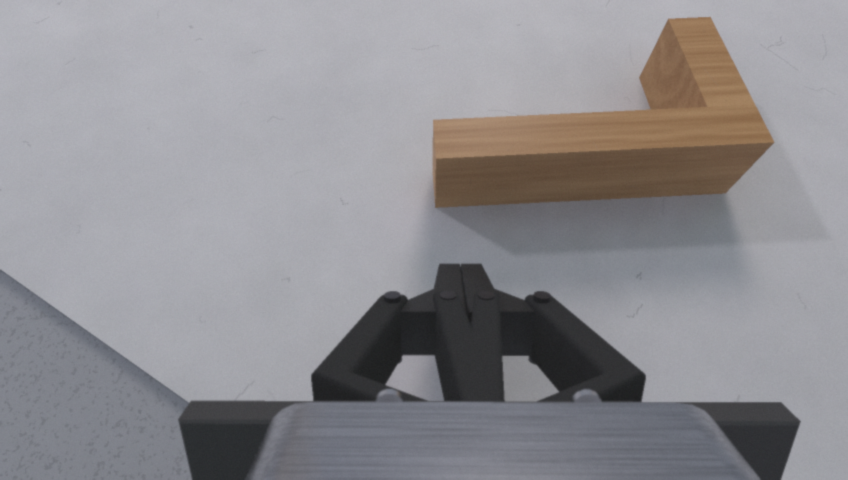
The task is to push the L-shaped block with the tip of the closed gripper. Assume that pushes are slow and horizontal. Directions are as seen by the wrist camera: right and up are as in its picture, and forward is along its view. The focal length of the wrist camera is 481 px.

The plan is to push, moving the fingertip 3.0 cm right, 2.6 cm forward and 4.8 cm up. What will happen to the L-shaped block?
It slides, and turns clockwise by about 15° (seen from above).

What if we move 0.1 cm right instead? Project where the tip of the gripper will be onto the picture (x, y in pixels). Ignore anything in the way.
[464, 282]

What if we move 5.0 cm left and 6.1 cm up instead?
[308, 99]
